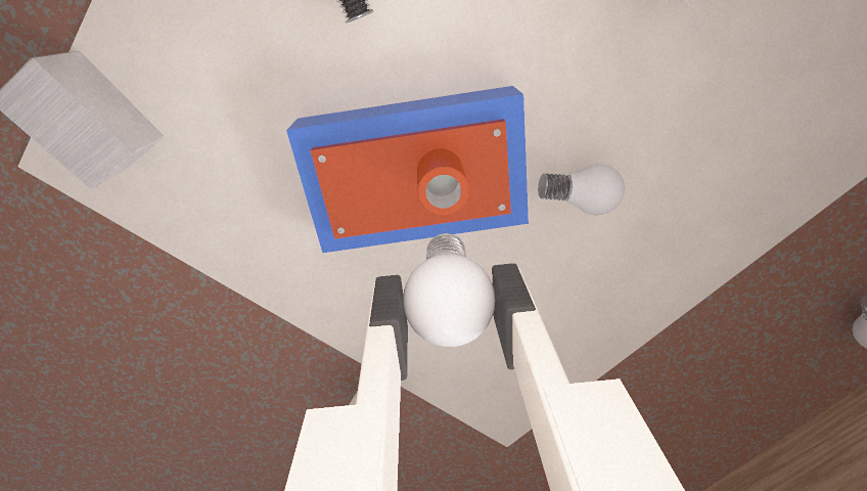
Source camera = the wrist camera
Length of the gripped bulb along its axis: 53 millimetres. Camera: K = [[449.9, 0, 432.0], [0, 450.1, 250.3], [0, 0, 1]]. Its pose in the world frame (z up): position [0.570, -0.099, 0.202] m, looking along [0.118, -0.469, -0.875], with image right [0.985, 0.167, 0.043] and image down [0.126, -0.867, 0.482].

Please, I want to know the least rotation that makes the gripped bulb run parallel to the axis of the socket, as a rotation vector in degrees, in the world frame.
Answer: [-1, 2, 0]
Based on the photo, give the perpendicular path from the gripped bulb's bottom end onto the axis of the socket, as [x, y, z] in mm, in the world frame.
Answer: [0.9, 7.4, 0.0]
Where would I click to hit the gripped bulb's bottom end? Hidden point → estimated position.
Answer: (445,249)
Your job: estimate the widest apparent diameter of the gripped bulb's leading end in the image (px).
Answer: 36 px
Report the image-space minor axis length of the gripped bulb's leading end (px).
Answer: 31 px
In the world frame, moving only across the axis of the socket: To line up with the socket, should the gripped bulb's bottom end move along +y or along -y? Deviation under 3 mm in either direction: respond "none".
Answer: +y
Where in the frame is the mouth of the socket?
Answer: (443,191)
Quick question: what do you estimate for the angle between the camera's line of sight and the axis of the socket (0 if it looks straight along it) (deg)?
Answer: 22°
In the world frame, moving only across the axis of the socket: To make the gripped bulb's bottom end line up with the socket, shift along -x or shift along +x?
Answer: +x
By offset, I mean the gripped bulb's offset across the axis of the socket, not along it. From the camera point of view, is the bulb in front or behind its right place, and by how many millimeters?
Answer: Behind, 6.8 mm
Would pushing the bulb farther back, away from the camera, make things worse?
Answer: Yes
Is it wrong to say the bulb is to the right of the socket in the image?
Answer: Yes
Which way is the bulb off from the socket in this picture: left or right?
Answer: left
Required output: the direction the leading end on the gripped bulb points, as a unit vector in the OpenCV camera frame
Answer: [0.00, -0.49, 0.87]
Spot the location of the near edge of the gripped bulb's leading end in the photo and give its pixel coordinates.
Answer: (443,234)
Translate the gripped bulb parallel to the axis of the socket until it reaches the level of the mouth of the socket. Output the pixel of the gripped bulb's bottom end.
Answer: (439,204)
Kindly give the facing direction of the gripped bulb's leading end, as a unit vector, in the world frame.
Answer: [0.04, 0.01, -1.00]
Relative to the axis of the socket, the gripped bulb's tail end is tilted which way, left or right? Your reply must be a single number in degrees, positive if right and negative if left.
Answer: -2
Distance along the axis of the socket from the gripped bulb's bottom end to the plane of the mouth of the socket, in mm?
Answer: 49.4 mm
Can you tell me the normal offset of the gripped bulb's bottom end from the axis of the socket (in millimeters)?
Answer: 7.5 mm
